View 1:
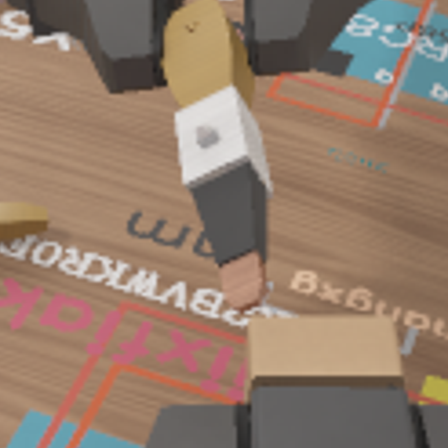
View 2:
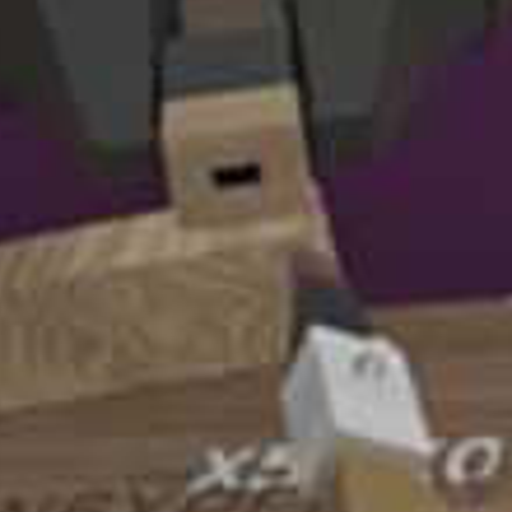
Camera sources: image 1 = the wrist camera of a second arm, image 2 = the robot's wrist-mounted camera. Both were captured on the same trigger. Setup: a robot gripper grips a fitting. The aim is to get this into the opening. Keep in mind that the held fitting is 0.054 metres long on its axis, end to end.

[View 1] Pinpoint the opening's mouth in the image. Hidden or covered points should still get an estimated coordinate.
(318, 357)

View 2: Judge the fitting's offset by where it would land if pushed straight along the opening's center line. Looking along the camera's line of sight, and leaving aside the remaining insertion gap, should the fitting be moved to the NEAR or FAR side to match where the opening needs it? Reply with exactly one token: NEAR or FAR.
NEAR

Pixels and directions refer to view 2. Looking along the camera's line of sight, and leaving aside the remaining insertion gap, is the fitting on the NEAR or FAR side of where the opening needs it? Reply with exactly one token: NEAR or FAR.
FAR

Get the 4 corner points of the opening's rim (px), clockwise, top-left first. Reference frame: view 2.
(210, 168), (261, 161), (264, 183), (214, 190)

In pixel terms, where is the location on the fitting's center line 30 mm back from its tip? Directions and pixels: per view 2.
(366, 472)

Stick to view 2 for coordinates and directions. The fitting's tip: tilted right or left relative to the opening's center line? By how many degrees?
left, 4°

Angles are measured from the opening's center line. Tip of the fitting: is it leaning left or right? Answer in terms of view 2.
Left.

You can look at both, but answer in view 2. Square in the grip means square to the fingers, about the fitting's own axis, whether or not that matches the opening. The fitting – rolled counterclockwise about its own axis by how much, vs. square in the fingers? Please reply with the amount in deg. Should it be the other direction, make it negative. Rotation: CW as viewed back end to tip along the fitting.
-20

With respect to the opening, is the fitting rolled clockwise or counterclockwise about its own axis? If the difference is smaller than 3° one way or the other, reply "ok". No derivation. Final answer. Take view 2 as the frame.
clockwise

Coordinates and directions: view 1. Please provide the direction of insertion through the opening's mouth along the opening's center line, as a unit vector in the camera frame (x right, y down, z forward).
[0.00, 0.74, -0.68]

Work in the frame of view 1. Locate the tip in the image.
(248, 307)

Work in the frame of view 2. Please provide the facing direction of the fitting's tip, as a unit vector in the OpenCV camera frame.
[-0.07, -0.65, 0.75]

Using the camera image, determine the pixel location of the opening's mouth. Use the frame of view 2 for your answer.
(237, 176)

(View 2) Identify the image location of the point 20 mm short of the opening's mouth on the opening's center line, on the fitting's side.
(244, 289)

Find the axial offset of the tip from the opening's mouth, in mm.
9.7 mm

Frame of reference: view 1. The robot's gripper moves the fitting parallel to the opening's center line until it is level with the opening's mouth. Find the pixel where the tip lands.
(253, 386)

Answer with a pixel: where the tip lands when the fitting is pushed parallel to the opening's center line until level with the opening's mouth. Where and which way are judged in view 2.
(302, 202)

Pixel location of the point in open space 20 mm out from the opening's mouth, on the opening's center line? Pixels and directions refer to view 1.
(301, 206)

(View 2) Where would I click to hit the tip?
(309, 254)

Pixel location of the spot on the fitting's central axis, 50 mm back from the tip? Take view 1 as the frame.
(201, 31)

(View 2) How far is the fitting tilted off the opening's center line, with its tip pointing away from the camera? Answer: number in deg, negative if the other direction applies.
-1

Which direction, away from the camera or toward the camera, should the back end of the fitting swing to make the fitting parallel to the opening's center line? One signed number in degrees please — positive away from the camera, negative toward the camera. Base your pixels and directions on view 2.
-1

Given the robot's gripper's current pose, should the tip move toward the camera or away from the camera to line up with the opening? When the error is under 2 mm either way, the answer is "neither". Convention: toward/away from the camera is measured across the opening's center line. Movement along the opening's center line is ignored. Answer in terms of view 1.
toward

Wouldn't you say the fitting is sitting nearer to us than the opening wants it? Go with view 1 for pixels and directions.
No

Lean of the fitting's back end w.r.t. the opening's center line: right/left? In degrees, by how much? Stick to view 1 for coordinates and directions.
left, 4°

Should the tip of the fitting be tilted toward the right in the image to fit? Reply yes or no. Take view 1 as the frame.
no
